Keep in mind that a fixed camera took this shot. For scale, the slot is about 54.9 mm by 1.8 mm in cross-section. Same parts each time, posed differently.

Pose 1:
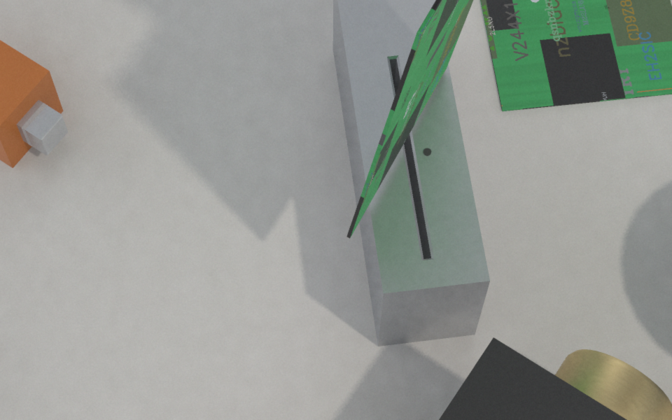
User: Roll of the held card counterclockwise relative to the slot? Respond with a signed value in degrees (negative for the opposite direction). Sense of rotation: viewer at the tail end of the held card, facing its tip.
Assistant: -34
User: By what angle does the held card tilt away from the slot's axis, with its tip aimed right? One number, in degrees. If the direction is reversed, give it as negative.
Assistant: -7
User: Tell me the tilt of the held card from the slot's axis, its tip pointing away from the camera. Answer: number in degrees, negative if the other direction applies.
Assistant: -2

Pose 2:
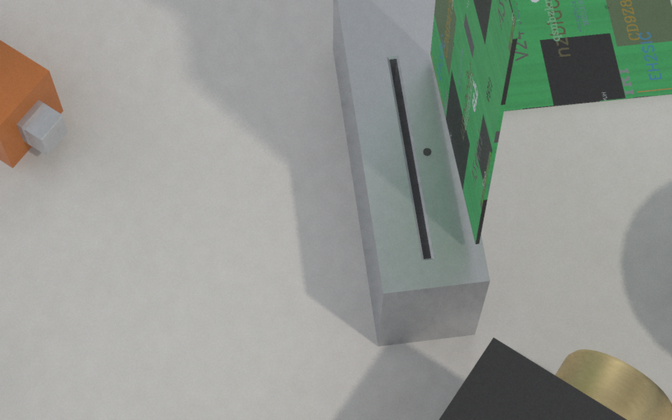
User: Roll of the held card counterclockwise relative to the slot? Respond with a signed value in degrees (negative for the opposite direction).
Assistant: 2
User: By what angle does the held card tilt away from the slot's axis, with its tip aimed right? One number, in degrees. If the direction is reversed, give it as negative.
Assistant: 1
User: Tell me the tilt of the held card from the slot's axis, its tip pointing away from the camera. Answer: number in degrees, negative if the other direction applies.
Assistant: -3

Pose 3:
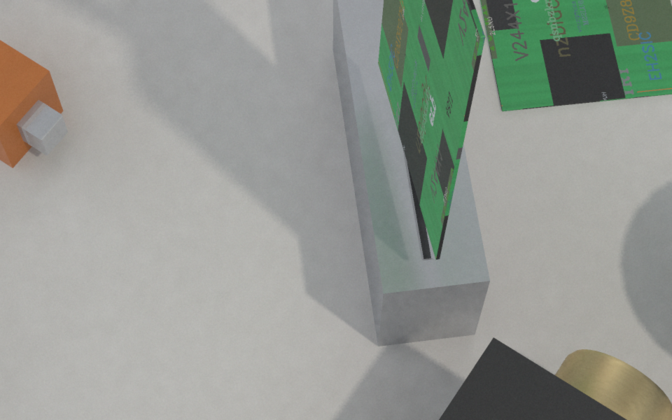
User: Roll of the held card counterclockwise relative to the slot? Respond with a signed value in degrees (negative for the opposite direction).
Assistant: 6
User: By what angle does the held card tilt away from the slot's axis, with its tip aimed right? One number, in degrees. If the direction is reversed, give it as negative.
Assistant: -1
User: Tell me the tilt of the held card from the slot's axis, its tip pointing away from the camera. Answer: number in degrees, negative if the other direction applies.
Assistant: -3
